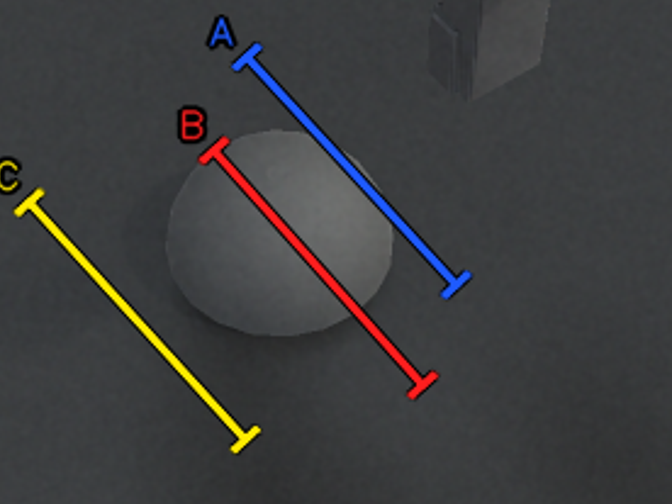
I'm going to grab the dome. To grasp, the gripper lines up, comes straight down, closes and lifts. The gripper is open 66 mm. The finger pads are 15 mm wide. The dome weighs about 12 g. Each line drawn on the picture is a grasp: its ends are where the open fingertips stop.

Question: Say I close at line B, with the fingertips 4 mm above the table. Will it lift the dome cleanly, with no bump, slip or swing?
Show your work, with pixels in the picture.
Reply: Open fingertips: (213, 150) and (422, 385)
Way in: clear.
The fingers overlap it by 17 mm from their tips.
Width at the pads: 40 mm
Once gripped, the pads press on it about 15° from head-on.
Weight: about 12 g
Center of mass: (278, 218), 1 mm horizontally from the middle of where it's gripped
The pads can hold that.
Answer: Yes.
